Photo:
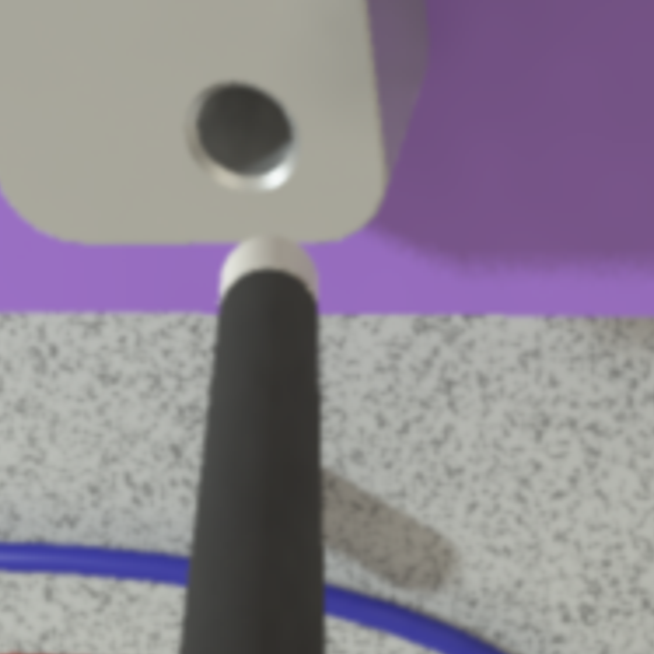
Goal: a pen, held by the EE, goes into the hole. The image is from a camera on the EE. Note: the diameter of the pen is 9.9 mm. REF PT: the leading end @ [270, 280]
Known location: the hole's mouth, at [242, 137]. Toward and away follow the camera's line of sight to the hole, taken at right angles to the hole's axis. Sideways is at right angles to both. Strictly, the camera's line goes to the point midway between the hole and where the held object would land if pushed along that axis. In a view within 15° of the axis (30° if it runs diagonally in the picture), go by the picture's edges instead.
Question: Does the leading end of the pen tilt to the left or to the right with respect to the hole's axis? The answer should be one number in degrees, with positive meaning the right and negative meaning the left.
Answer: -5

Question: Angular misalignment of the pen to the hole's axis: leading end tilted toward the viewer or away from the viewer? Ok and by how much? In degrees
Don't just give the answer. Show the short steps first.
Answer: If it were straight, the pen would be seen about 36° from end-on
It's seen about 17° from end-on
Its back end leans 36 - 17 = 19° toward the viewer, so its leading end points away from the viewer
So: 19° away
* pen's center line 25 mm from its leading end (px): [266, 363]
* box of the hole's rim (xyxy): [194, 91, 290, 181]
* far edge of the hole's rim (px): [226, 177]
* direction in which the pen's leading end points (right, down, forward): [-0.02, -0.52, 0.85]
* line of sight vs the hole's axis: 33°
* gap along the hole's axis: 22.2 mm
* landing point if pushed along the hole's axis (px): [313, 168]
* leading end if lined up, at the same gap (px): [193, 248]
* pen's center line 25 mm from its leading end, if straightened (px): [213, 428]
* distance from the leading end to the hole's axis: 8.5 mm
